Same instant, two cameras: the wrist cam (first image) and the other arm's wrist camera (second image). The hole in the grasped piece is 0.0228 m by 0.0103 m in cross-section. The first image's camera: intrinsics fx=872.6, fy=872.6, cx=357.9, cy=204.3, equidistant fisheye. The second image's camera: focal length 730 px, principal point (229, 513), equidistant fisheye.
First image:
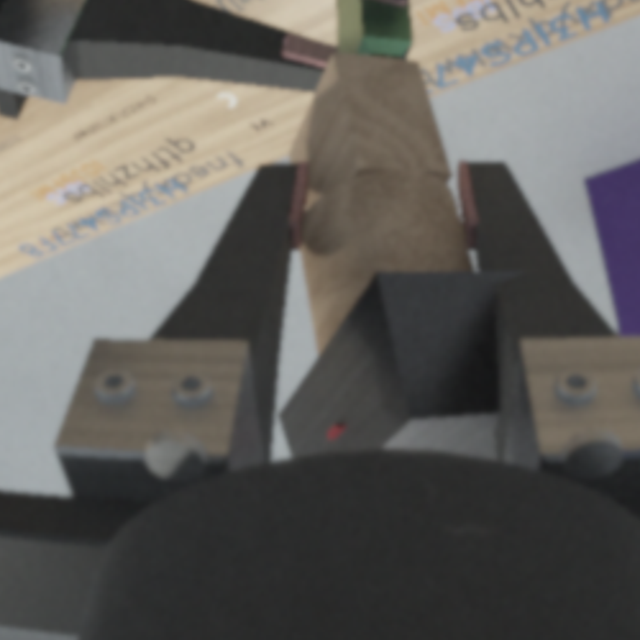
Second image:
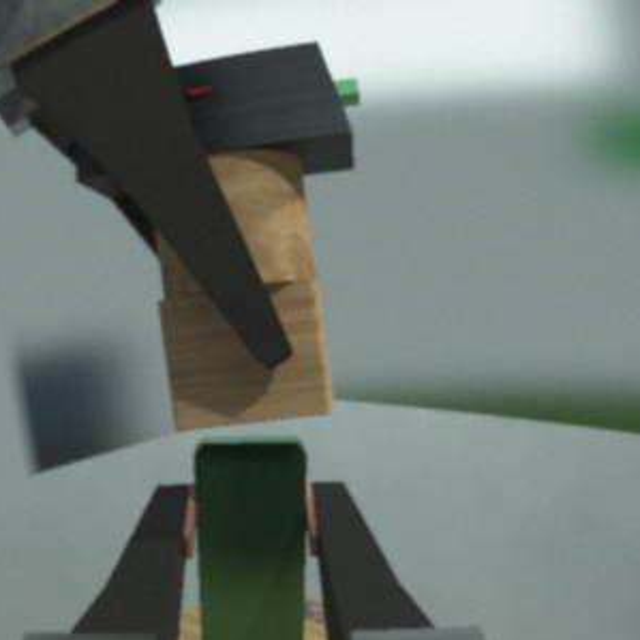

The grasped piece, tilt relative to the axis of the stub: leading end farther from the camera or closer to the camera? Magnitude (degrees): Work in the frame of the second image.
closer, 7°
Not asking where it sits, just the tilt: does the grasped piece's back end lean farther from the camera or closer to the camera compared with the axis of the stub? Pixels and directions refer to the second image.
farther
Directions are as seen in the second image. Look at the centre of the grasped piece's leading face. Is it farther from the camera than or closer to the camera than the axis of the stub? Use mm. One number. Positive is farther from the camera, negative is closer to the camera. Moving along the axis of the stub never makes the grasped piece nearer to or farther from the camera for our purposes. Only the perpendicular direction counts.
-4.5
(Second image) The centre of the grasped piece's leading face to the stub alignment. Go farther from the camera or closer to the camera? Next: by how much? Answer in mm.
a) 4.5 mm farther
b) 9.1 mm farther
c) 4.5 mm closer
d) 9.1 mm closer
a
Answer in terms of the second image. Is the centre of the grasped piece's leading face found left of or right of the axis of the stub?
right
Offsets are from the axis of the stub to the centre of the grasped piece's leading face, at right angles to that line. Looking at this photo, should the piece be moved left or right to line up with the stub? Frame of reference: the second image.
It should be moved left.
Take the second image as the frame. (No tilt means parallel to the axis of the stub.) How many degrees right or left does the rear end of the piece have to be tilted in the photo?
6° right.
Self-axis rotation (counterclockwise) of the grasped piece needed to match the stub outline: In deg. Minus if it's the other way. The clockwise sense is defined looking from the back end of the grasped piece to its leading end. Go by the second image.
8
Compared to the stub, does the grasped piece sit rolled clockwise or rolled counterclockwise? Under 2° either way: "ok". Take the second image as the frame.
clockwise
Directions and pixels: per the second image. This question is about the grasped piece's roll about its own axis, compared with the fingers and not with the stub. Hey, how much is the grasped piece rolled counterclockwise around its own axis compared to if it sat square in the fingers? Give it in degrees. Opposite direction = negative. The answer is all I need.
-21
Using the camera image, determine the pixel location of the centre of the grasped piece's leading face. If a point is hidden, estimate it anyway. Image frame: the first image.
(350, 109)
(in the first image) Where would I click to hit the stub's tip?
(375, 83)
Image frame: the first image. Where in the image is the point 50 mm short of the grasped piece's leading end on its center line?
(408, 362)
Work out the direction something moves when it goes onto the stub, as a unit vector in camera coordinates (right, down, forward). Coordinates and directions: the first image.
[-0.04, -0.88, 0.47]
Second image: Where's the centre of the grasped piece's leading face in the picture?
(257, 418)
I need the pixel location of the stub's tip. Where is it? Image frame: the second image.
(249, 439)
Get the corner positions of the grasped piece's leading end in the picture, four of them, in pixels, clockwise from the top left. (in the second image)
(174, 432), (194, 422), (334, 406), (331, 414)
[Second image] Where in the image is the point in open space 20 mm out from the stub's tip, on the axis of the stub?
(247, 338)
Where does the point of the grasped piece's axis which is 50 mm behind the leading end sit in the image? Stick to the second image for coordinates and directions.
(222, 162)
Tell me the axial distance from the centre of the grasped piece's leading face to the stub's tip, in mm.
5.1 mm
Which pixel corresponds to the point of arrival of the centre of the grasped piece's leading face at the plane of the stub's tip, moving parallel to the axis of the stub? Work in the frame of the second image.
(258, 444)
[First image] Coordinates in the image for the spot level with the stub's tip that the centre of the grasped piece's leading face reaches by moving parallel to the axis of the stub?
(349, 86)
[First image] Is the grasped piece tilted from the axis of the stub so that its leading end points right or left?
left
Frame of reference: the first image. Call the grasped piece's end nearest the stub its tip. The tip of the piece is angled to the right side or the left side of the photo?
It is angled to the left side.
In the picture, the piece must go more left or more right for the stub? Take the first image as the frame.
More right
